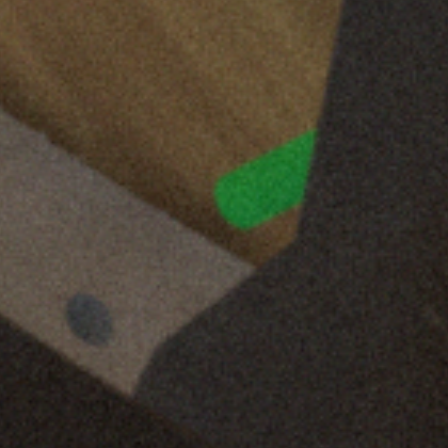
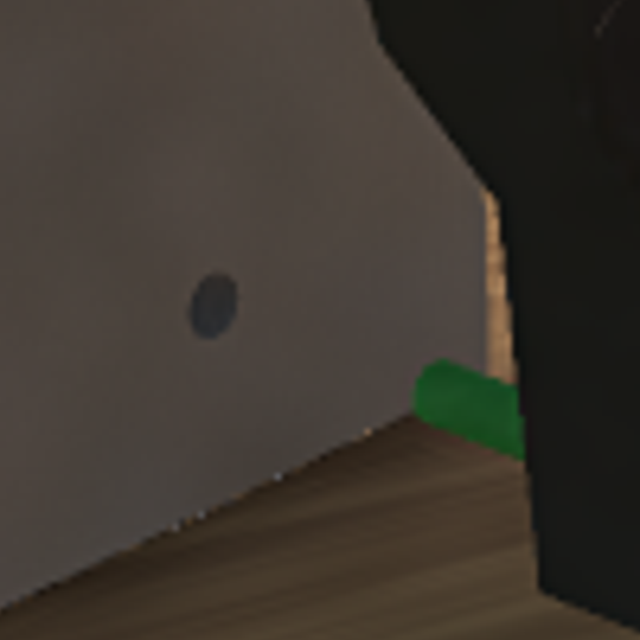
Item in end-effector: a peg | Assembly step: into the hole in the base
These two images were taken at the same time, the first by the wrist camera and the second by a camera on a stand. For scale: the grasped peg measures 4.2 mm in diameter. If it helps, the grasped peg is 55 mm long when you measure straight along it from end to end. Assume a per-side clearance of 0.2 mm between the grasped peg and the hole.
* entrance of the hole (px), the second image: [214, 305]
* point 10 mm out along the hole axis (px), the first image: [171, 272]
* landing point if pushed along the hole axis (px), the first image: [82, 294]
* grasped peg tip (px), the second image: [430, 389]
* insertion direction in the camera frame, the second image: [-0.77, -0.28, 0.57]
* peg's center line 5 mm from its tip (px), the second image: [485, 410]
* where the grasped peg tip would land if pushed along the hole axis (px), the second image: [227, 326]
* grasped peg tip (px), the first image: [230, 204]
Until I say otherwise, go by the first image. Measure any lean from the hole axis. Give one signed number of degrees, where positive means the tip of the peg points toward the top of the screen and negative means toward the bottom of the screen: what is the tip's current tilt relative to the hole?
4
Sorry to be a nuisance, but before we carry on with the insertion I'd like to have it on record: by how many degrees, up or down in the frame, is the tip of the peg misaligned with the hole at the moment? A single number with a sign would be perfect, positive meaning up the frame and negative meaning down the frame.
+4°
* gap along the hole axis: 17.8 mm
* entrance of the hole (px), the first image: [90, 319]
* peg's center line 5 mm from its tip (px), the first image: [282, 178]
